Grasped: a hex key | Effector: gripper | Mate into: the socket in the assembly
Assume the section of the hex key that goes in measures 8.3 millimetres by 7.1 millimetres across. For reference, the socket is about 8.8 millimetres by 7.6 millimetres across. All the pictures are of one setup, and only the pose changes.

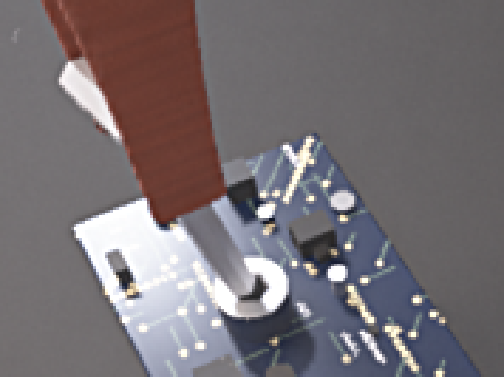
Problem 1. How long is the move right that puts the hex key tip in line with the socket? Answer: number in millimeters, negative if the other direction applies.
2.2

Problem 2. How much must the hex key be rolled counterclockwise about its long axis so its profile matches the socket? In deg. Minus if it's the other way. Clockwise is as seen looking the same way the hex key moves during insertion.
-15.3

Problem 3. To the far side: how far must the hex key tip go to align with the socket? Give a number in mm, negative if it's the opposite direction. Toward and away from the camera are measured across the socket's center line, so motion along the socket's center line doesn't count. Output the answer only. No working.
0.6
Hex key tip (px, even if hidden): (239, 283)
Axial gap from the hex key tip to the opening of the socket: 2.9 mm

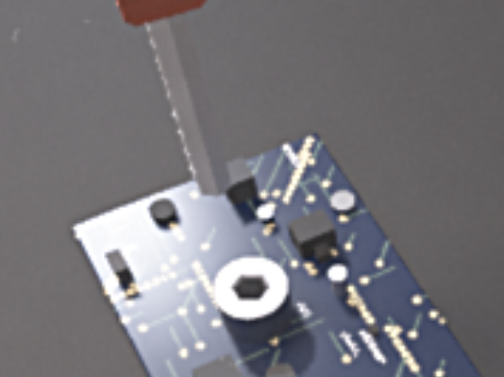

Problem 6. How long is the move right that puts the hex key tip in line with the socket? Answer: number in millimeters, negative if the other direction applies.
1.5

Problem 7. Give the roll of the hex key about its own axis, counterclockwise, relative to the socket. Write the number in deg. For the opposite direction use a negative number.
-7.3

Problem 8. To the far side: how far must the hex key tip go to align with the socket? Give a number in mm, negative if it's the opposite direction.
-4.9
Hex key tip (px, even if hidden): (214, 185)
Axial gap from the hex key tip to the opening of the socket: 29.3 mm

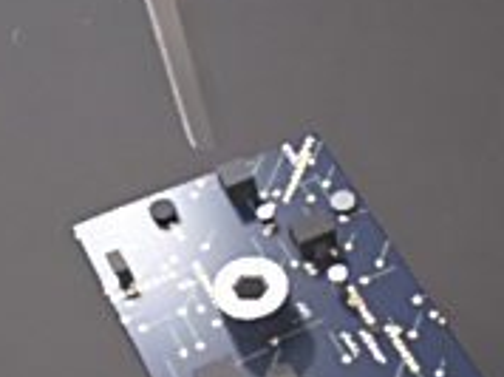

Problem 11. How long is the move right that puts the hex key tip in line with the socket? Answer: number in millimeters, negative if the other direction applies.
0.0

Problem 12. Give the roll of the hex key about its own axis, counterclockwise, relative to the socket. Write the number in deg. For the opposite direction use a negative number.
0.0

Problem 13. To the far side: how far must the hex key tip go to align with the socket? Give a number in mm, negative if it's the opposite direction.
0.0
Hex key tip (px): (208, 139)
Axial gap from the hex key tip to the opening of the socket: 46.1 mm

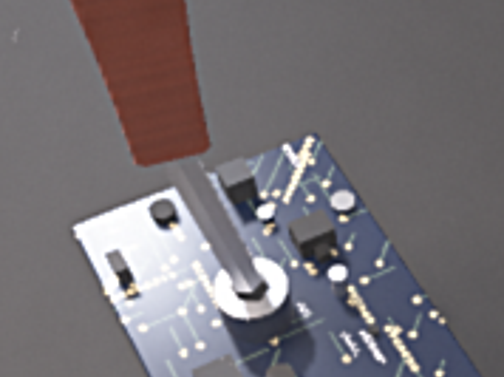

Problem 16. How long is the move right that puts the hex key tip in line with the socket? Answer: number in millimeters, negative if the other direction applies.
0.2

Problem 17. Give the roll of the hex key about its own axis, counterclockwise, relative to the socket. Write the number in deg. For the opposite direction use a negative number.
-8.5

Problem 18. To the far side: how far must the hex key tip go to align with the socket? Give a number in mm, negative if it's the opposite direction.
0.1
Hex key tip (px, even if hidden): (247, 280)
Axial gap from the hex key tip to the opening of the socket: 2.5 mm

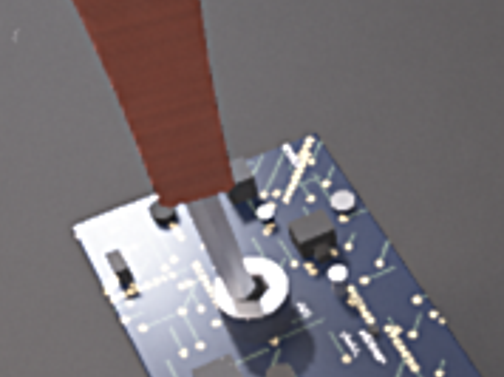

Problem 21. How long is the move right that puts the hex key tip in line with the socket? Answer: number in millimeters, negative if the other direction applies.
2.7

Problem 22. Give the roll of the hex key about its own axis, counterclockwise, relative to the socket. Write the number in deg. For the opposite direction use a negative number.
-2.9
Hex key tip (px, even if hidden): (239, 286)
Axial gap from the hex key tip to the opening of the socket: 0.7 mm

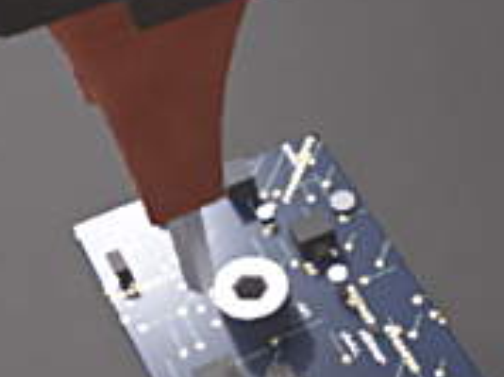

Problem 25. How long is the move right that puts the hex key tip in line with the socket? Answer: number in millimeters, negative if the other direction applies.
10.8

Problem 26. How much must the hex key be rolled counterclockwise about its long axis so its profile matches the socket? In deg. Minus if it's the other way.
14.9

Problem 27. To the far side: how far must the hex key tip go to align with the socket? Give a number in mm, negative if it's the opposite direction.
2.5
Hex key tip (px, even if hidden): (200, 279)
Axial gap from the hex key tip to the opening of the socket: 9.8 mm
